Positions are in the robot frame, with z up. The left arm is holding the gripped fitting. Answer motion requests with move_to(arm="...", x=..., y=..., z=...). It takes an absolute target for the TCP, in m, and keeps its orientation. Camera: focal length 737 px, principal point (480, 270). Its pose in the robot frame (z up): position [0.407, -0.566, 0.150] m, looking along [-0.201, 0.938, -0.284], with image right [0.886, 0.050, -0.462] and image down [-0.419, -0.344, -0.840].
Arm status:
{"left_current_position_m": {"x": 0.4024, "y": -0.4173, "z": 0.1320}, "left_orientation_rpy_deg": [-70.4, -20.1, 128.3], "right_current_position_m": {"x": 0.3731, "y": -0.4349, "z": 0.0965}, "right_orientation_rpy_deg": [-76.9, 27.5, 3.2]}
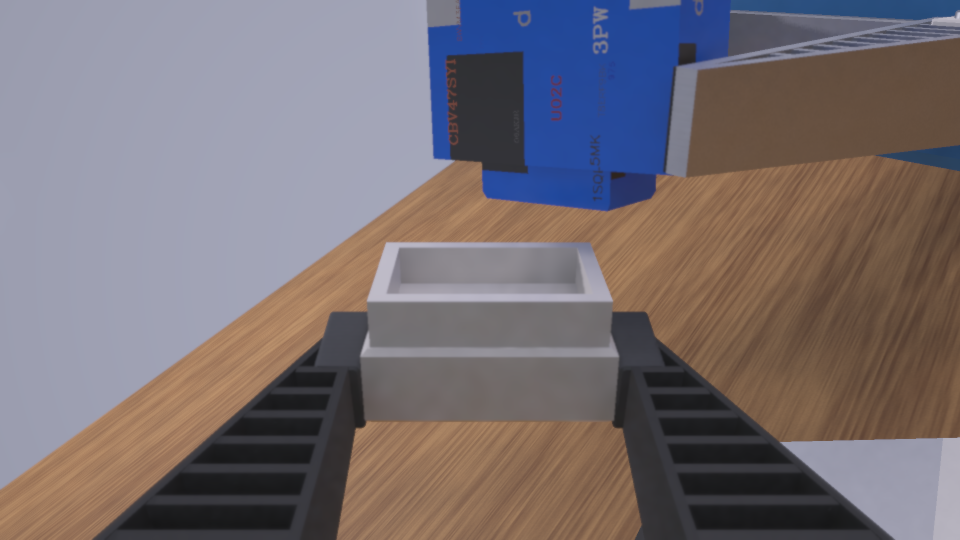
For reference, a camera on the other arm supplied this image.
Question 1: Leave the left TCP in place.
move_to(arm="left", x=0.4024, y=-0.4173, z=0.1320)
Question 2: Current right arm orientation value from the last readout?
[-76.9, 27.5, 3.2]
